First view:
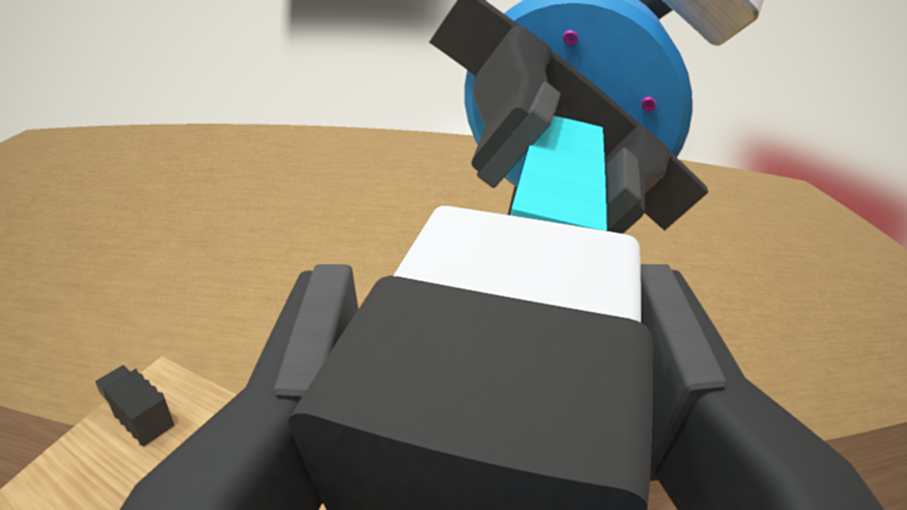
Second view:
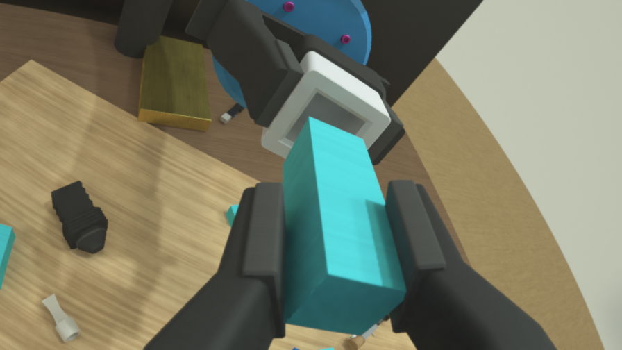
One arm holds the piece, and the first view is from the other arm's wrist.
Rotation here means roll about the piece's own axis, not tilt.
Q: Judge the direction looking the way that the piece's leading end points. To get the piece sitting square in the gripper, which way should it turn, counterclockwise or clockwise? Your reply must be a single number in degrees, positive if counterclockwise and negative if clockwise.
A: +27

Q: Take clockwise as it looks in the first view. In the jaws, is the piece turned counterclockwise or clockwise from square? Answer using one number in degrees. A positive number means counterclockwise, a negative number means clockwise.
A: +27

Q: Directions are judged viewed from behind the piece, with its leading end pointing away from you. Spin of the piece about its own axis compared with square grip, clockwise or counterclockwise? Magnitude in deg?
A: 27° clockwise
